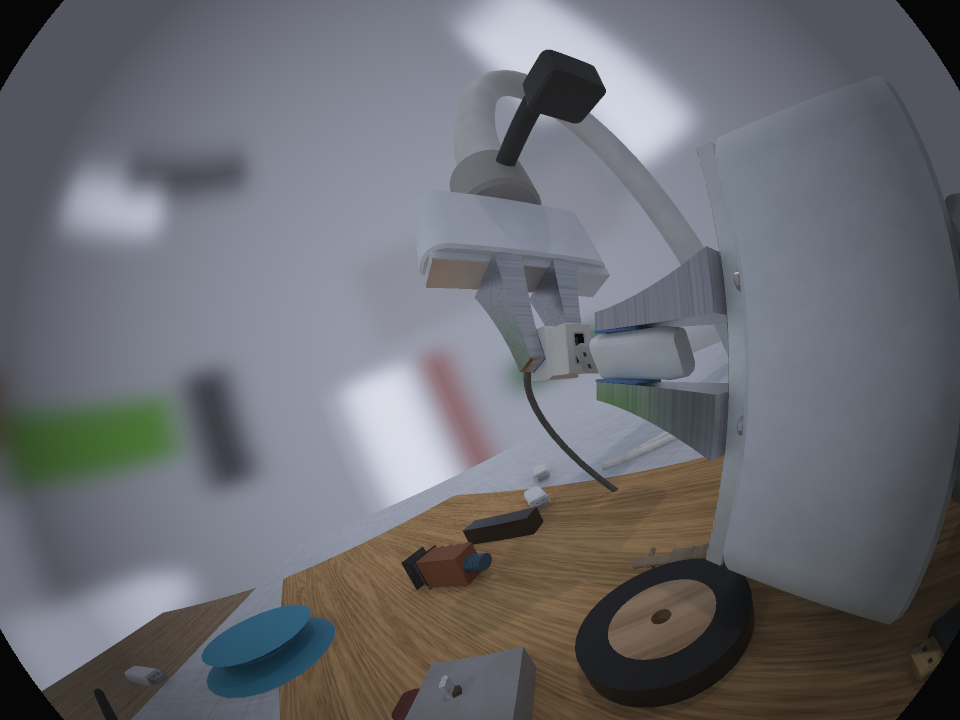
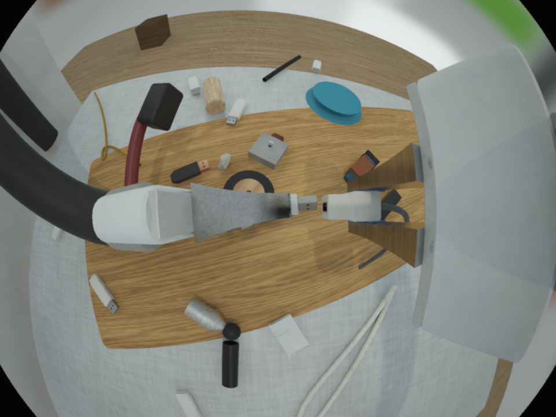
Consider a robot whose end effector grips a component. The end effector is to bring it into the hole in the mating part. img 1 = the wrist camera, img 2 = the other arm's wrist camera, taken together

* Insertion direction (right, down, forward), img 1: [-0.33, 0.11, 0.94]
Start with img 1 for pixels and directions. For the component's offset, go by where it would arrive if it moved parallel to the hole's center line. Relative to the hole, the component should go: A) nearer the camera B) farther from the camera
B
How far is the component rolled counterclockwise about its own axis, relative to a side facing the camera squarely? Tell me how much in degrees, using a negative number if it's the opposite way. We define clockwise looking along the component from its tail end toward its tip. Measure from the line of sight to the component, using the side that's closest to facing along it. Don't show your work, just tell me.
24
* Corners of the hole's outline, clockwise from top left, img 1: [574, 333], [583, 333], [585, 362], [576, 362]
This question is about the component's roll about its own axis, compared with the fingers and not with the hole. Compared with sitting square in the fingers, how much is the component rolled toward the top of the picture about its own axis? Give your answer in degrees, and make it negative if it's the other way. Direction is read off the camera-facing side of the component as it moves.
-26
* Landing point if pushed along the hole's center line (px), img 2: [323, 203]
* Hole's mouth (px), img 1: [580, 347]
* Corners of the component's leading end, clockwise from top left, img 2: [316, 195], [317, 202], [316, 210], [316, 204]
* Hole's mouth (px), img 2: [324, 207]
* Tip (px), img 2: [316, 203]
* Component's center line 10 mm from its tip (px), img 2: [300, 204]
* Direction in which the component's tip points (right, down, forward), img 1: [-0.38, 0.03, 0.93]
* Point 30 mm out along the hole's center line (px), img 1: [627, 336]
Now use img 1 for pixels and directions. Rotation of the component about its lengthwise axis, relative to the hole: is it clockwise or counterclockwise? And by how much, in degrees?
Counterclockwise, 26 degrees
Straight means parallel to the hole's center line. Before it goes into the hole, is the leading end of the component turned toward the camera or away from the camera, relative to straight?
toward
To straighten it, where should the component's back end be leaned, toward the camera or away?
It should be leaned toward the camera.
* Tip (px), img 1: [582, 358]
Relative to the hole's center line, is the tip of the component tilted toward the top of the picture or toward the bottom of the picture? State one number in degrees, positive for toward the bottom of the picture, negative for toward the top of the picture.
-5
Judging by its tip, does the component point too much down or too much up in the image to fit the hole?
up
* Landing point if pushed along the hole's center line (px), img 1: [576, 359]
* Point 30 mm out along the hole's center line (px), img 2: [275, 208]
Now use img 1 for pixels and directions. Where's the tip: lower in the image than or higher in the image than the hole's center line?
Lower
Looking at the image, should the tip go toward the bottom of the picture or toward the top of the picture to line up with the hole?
Up
